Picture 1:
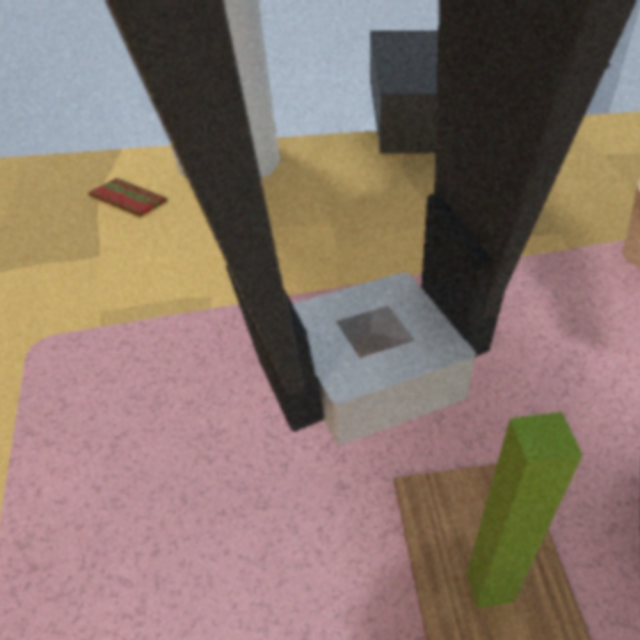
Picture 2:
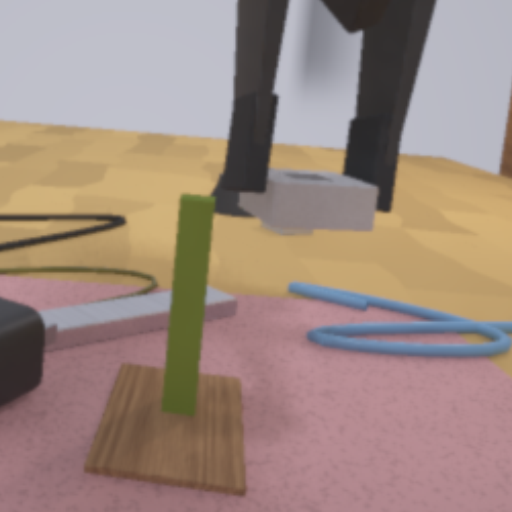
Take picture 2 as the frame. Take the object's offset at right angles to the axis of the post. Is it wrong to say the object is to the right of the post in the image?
No
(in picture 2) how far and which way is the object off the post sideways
27.6 mm right
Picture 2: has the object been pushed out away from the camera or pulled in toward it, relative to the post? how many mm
pulled in toward the camera, 17.2 mm
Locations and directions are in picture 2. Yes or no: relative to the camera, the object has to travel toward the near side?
No
